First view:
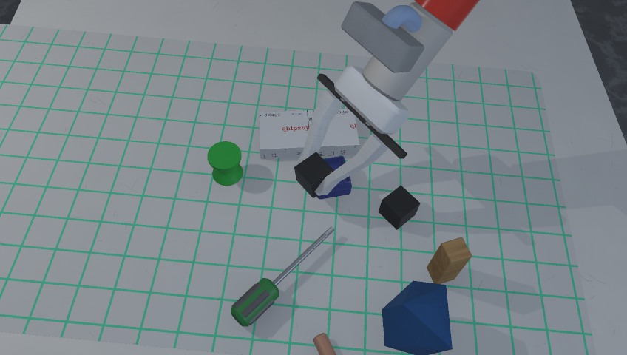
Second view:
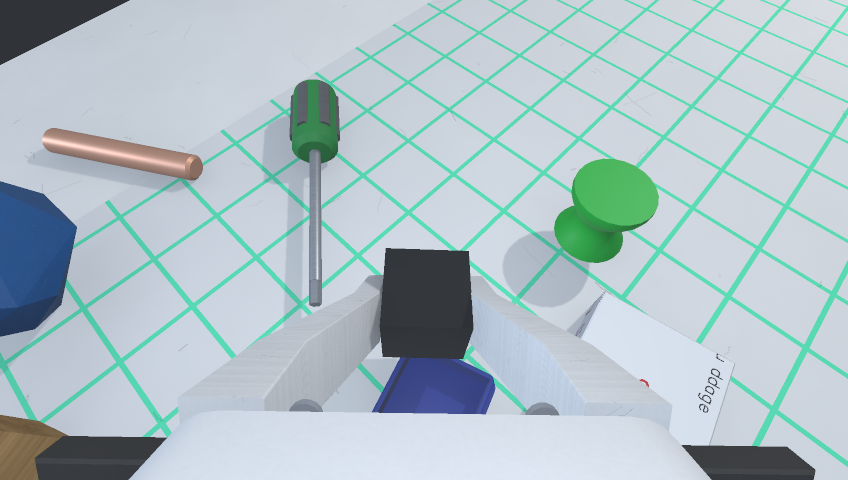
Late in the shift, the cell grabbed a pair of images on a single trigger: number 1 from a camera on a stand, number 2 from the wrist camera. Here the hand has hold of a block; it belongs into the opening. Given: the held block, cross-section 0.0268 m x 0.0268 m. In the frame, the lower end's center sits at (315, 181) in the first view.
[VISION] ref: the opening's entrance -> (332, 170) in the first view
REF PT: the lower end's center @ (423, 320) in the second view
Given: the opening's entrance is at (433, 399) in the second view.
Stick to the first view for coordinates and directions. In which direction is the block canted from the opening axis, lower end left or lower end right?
Right

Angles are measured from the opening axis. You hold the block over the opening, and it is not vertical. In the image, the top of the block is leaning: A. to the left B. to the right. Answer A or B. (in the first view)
A

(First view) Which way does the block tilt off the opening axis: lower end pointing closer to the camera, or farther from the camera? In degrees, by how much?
Farther, 2°

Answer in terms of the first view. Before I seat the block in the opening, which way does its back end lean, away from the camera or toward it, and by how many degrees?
Toward the camera, by 2 degrees.

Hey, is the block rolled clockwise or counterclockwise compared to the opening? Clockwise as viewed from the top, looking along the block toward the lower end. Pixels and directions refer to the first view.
Counterclockwise

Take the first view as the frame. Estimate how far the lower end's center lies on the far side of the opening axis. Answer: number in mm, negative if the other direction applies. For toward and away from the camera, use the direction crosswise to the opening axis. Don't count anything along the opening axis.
-19.9

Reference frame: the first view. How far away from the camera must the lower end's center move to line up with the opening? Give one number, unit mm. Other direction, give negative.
19.9
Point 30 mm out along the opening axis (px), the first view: (334, 154)
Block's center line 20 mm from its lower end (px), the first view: (314, 171)
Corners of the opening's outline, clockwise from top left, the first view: (314, 161), (342, 156), (349, 180), (321, 185)
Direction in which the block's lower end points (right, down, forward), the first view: [0.06, 0.50, 0.86]
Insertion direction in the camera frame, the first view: [-0.04, 0.53, 0.85]
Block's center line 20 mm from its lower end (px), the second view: (426, 293)
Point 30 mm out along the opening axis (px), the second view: (435, 381)
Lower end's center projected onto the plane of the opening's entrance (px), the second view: (423, 328)
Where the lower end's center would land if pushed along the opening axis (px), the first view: (315, 185)
